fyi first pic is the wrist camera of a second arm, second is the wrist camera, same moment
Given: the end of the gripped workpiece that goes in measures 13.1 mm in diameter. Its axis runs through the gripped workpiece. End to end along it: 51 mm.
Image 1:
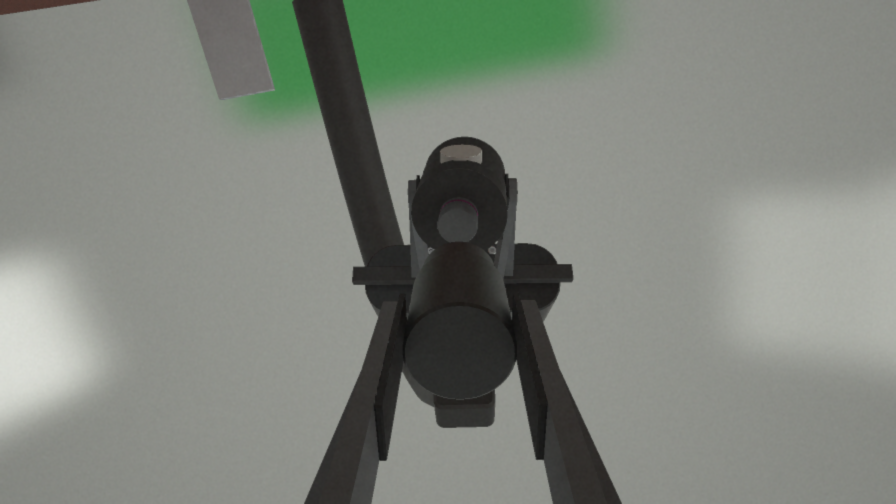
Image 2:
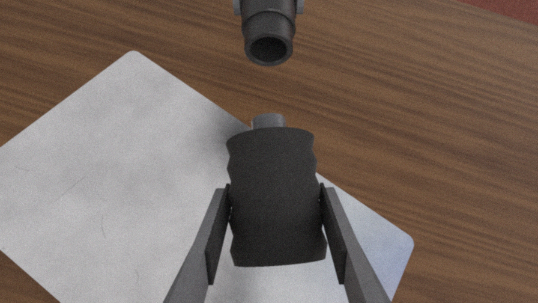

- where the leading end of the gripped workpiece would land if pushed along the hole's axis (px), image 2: [268, 56]
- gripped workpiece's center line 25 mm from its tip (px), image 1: [461, 197]
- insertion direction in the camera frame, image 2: [0.00, -0.92, 0.39]
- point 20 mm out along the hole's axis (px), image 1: [458, 248]
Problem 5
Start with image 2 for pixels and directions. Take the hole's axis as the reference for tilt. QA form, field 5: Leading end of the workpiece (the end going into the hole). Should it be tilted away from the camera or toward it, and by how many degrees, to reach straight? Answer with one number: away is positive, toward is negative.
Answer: 6.8°
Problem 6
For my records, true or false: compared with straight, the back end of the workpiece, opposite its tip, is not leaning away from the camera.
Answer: False
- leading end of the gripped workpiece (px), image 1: [457, 227]
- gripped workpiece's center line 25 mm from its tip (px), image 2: [273, 184]
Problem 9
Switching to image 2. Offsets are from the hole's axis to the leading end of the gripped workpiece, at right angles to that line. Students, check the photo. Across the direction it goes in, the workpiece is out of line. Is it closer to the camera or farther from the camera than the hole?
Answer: Farther
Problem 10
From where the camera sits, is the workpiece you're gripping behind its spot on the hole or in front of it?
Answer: Behind
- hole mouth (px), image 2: [268, 51]
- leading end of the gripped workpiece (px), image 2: [268, 119]
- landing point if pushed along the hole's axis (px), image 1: [457, 264]
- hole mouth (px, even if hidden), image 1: [458, 275]
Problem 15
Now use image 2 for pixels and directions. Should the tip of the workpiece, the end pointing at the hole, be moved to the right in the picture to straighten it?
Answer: Yes
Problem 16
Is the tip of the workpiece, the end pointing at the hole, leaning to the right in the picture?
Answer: No
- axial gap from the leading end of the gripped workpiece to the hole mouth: 30.1 mm
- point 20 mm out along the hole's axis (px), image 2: [268, 92]
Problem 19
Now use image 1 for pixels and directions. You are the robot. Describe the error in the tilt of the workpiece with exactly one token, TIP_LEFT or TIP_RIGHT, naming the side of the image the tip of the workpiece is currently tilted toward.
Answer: TIP_LEFT
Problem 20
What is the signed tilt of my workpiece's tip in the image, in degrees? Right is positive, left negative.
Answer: -3.9°
